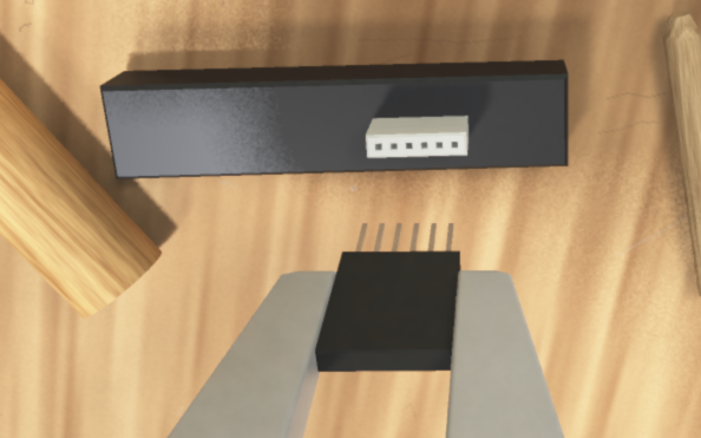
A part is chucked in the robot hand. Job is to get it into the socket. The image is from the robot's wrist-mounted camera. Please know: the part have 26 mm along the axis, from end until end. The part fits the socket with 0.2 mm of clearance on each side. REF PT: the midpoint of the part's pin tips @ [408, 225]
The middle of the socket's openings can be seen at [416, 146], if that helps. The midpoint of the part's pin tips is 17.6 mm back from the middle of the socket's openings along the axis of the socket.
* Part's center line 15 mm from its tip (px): [396, 295]
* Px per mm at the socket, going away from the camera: 5.6
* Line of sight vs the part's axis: 38°
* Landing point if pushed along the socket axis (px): [419, 177]
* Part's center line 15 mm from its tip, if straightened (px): [396, 277]
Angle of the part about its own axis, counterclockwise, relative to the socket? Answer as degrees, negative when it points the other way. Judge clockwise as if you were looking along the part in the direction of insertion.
-1
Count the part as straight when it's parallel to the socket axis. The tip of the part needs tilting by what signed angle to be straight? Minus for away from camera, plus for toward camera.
-11°
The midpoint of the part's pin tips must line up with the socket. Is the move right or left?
Left
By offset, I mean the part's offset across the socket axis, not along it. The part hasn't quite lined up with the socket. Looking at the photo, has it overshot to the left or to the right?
It has overshot to the right.
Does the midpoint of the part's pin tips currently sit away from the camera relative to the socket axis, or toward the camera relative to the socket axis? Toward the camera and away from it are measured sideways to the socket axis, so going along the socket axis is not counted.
Away
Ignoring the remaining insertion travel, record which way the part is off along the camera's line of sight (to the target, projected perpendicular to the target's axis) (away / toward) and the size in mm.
Away, 5.5 mm
